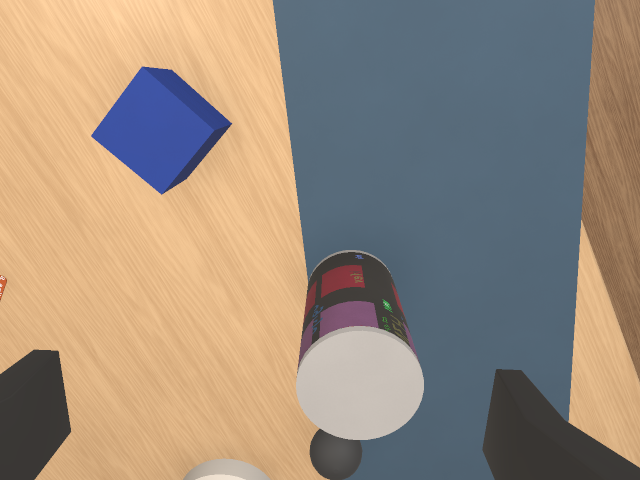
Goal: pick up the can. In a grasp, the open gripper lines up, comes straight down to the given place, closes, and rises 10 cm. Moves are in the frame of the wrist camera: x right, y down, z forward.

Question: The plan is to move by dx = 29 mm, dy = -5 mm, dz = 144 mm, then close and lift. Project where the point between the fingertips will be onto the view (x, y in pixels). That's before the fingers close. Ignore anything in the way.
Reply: (356, 300)

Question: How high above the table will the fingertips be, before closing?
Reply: 102 mm

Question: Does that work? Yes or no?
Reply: No
